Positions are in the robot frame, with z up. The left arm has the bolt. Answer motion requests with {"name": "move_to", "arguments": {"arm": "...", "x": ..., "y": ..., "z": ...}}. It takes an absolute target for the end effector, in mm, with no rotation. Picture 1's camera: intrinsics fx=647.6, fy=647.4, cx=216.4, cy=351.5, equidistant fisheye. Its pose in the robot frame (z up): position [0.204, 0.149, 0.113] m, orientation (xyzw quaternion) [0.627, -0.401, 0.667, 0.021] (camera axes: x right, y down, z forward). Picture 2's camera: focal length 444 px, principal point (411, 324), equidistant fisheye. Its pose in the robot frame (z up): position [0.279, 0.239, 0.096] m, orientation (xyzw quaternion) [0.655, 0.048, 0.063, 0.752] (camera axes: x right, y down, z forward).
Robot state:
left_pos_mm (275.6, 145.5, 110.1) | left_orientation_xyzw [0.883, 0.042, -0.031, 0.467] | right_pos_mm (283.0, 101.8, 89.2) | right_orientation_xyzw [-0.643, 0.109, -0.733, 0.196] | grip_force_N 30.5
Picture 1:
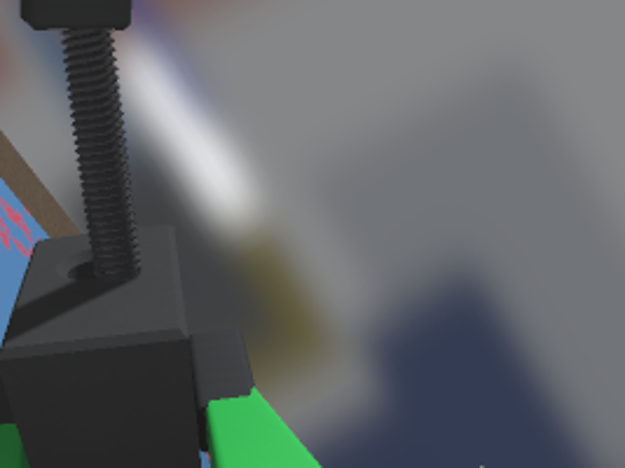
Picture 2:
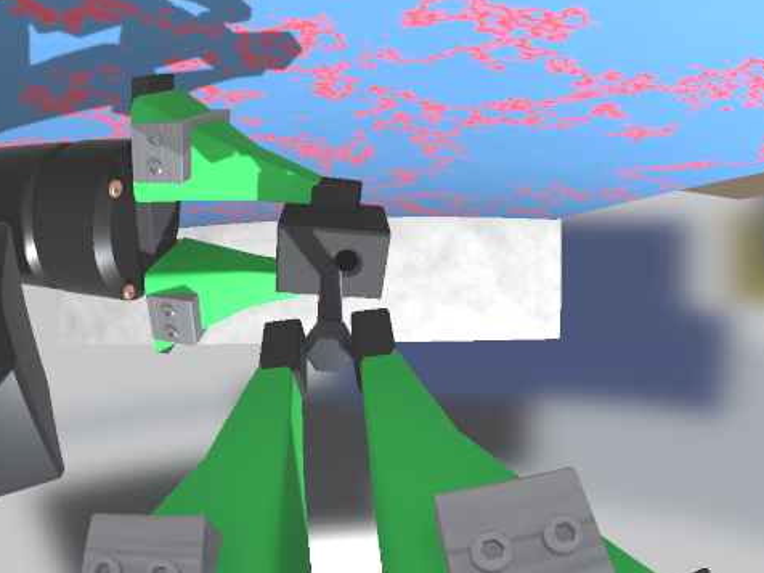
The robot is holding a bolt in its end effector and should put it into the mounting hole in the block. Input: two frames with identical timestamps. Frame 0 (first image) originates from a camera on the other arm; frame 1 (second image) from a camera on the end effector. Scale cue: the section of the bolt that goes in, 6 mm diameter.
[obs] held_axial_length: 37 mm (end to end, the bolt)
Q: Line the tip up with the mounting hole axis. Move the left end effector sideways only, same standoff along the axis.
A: {"name": "move_to", "arguments": {"arm": "left", "x": 279.9, "y": 146.9, "z": 107.1}}
